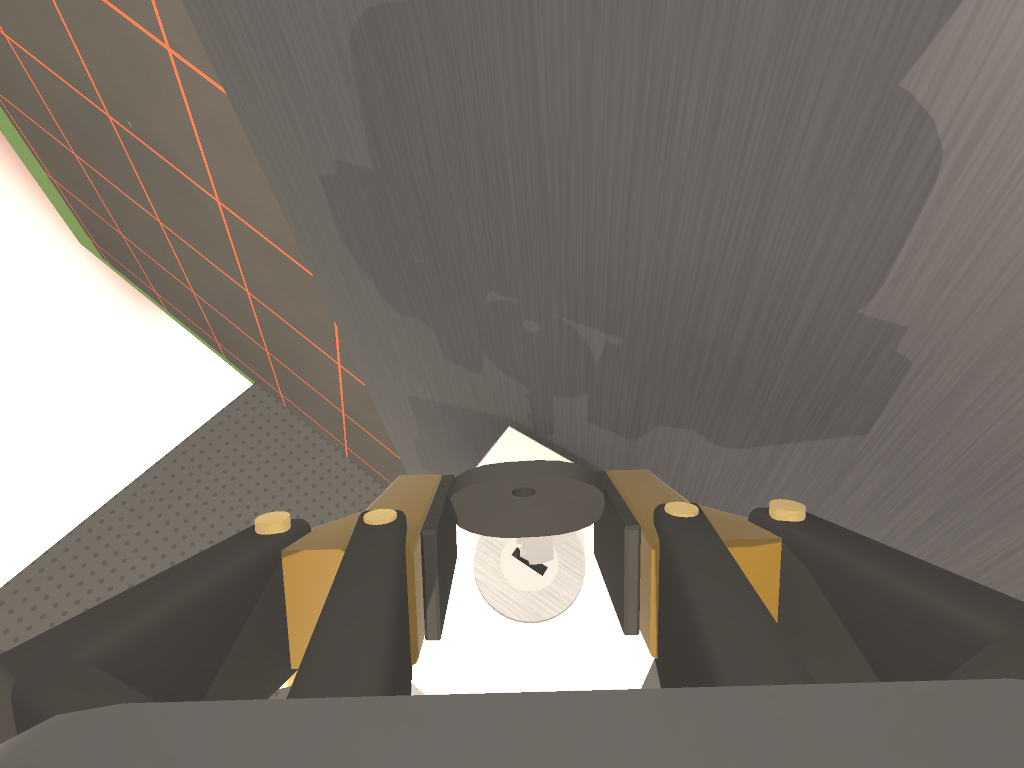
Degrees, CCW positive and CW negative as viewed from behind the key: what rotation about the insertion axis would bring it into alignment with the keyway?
-35°
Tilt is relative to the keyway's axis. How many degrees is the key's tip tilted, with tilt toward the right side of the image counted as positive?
4°
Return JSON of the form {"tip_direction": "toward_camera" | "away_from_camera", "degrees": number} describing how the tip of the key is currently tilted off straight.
{"tip_direction": "away_from_camera", "degrees": 2}
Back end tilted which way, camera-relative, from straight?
Toward the camera.
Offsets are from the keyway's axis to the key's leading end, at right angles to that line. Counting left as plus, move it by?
1.3 mm
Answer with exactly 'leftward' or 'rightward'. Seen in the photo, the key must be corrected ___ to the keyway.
leftward
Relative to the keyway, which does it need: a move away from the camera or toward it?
away
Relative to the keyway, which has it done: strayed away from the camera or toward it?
toward
